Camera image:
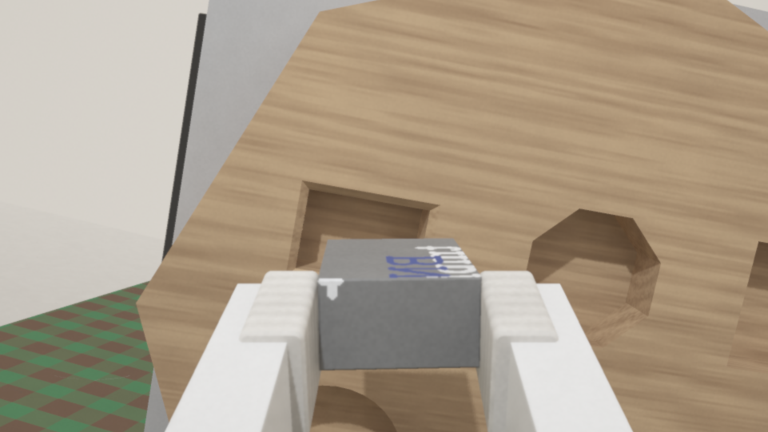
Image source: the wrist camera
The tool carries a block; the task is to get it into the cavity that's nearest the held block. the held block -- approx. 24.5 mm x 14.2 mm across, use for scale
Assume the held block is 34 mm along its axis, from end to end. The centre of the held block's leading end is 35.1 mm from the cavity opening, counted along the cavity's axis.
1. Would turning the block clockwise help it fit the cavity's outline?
Yes.

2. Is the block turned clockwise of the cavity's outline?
No.

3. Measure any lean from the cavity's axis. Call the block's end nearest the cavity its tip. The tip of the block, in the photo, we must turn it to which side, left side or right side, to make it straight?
left

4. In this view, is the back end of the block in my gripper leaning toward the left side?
Yes

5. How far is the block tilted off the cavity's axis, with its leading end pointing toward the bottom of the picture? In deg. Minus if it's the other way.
0

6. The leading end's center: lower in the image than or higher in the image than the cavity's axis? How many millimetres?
0.5 mm lower

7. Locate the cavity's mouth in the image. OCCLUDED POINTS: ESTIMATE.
(363, 240)

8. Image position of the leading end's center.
(390, 274)

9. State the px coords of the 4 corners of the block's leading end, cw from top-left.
(327, 239), (453, 237), (452, 308), (328, 309)

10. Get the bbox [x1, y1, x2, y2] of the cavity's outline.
[295, 190, 431, 289]

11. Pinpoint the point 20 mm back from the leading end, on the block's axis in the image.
(395, 300)

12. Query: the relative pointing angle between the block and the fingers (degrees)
12

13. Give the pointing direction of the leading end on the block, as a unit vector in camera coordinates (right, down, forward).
[-0.05, -0.15, 0.99]

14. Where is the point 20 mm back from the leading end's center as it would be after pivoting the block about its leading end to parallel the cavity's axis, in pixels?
(401, 299)

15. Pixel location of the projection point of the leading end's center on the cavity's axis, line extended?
(372, 271)
